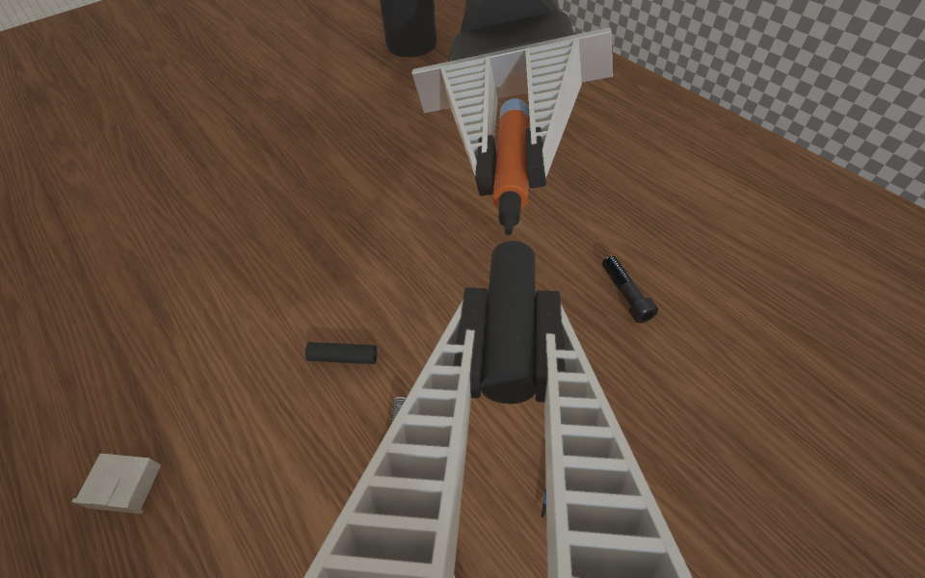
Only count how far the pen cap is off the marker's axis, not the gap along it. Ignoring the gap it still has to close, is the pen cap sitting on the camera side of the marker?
Yes

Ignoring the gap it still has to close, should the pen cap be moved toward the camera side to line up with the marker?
No

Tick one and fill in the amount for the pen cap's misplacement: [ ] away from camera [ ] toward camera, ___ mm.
Toward camera, 12.9 mm

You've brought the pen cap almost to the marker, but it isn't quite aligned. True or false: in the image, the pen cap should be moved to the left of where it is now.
True

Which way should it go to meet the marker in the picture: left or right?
Left
